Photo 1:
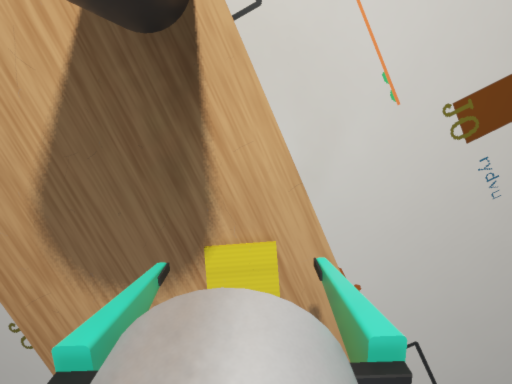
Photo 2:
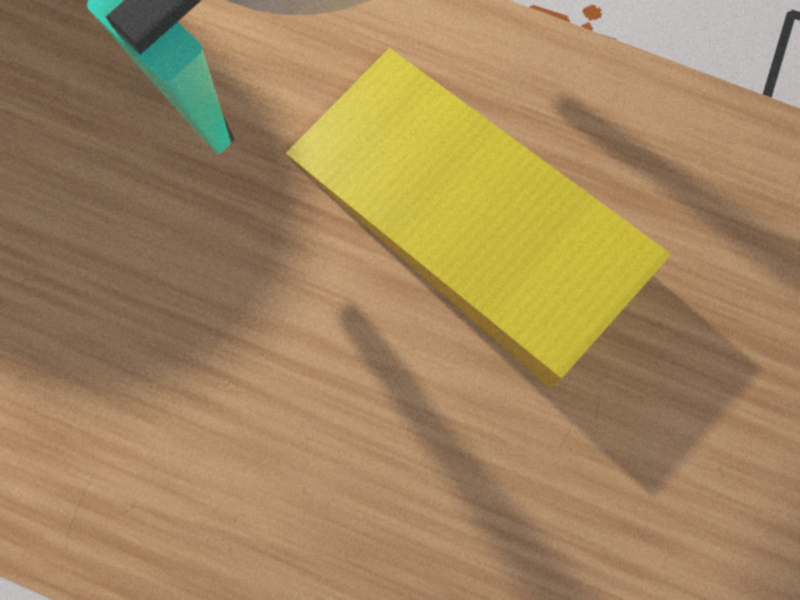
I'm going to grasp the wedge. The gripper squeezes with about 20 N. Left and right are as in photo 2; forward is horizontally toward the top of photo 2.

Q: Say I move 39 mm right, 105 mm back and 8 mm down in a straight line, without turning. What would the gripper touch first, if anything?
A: Nothing
